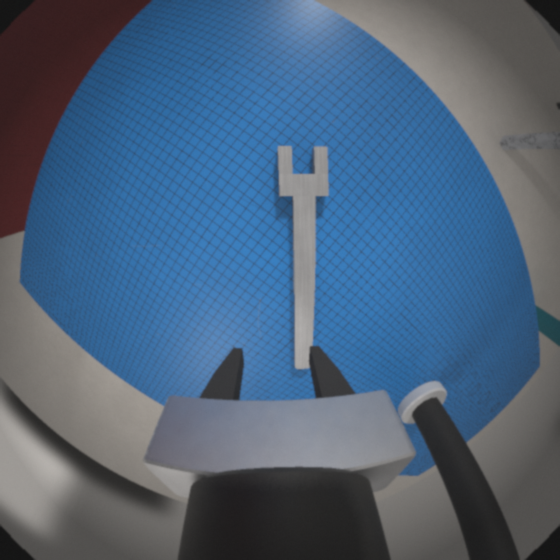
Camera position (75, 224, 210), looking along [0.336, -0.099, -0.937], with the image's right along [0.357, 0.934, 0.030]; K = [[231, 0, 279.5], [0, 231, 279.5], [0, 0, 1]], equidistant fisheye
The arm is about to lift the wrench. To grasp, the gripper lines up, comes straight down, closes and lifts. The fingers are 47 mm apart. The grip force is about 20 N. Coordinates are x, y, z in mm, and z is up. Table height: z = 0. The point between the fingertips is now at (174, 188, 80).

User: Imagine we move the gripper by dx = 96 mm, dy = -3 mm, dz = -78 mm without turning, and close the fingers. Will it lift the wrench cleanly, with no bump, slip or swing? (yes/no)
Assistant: no

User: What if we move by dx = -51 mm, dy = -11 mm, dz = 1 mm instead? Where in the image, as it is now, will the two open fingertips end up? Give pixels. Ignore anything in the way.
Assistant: (195, 301) and (268, 300)

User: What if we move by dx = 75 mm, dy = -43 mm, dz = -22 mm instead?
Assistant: (240, 404) and (287, 404)

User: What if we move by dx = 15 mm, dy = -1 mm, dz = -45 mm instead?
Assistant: (255, 336) and (306, 335)

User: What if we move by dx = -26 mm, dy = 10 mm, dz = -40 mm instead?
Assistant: (246, 297) and (304, 295)

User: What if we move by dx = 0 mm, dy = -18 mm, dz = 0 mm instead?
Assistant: (222, 361) and (286, 361)

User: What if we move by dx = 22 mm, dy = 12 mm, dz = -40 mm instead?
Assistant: (270, 341) and (322, 339)

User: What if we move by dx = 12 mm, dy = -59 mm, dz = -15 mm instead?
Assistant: (191, 370) and (243, 372)

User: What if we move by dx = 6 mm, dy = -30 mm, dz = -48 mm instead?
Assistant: (222, 336) and (273, 336)
